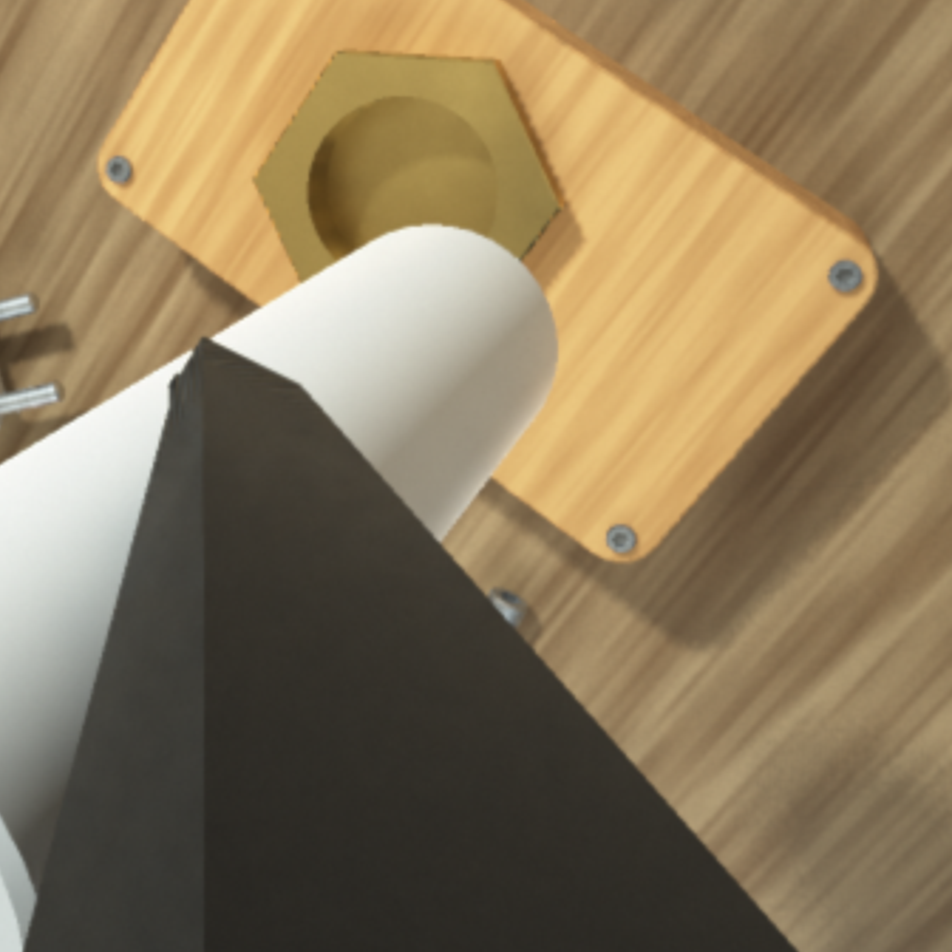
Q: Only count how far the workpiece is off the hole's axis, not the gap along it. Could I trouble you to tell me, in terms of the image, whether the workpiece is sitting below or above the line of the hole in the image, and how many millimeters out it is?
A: Below, 9.0 mm

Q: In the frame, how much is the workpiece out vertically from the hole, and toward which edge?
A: 9.0 mm, toward the bottom edge

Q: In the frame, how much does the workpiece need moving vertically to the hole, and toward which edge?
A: 9.0 mm, toward the top edge

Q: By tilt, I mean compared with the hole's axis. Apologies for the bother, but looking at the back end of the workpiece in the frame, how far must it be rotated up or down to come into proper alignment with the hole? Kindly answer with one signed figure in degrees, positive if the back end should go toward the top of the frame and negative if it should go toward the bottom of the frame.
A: +3°

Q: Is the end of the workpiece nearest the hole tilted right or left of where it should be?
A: right

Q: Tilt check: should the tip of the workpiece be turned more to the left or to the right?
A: left

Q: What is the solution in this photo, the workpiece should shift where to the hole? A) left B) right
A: A

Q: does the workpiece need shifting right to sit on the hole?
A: no
